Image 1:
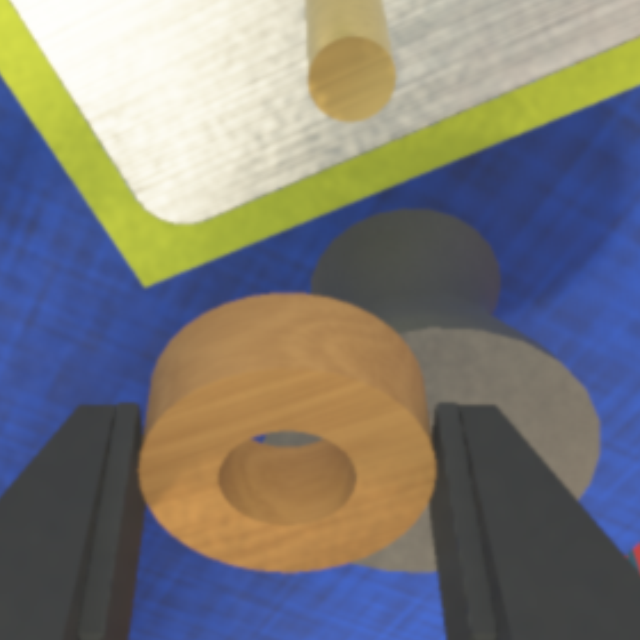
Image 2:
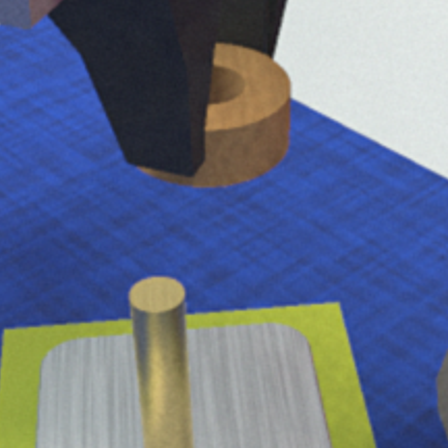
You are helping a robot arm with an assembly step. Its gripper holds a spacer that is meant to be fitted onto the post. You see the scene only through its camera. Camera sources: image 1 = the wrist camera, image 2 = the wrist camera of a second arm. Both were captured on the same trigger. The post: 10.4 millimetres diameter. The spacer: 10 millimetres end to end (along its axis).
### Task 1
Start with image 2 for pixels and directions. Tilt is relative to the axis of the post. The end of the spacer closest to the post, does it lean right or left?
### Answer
It leans left.
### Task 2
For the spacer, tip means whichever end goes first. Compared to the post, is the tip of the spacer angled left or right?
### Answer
Left.
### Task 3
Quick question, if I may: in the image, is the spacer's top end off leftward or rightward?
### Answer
It is off 2° rightward.
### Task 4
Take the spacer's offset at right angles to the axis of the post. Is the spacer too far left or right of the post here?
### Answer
right
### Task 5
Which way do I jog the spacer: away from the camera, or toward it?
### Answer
away
